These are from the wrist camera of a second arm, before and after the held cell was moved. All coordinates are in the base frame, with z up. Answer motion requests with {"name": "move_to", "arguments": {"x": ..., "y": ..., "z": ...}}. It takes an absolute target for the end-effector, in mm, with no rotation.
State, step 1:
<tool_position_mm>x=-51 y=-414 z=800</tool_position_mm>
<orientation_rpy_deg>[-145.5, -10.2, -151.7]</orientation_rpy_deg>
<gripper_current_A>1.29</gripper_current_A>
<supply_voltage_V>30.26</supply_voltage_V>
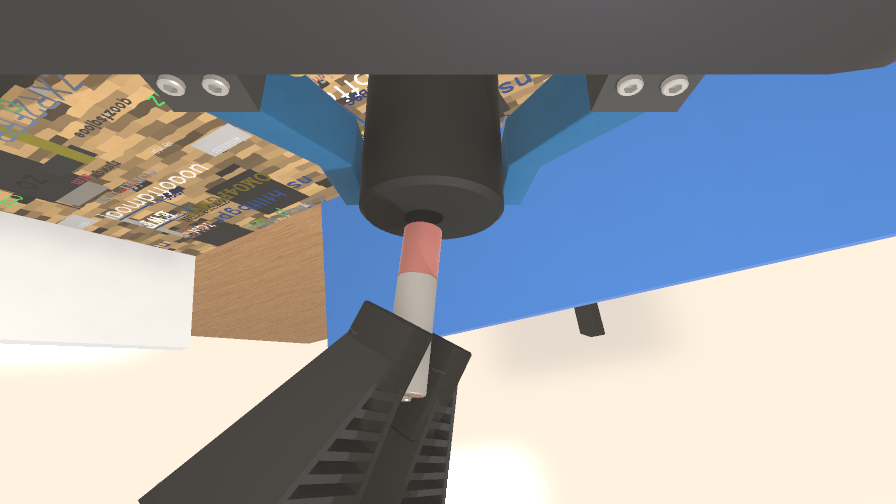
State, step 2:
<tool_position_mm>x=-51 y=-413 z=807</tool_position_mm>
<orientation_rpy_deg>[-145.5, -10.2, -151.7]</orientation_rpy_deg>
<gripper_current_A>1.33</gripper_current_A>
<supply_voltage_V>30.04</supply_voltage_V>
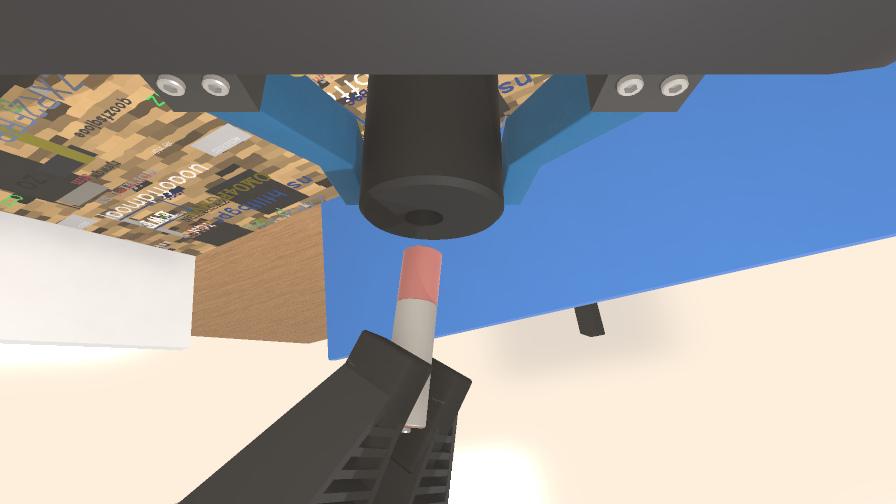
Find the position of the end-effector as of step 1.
x=-51 y=-414 z=800
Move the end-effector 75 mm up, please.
{"name": "move_to", "arguments": {"x": -51, "y": -413, "z": 882}}
